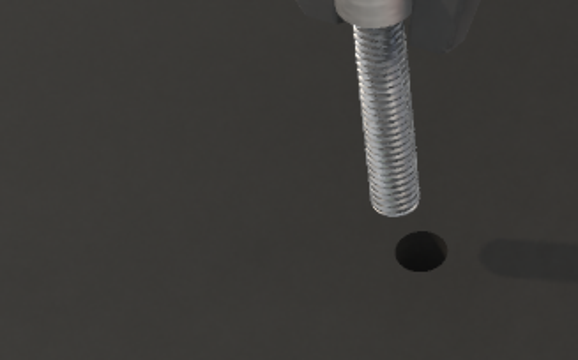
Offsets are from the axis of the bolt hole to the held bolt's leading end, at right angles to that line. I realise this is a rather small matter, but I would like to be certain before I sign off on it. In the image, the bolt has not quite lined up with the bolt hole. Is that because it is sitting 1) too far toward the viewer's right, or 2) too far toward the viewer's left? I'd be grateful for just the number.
2

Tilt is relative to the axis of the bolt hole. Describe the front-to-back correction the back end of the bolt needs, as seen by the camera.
Leaning toward the camera

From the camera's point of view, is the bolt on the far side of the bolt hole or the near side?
The far side

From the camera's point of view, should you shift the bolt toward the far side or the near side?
The near side
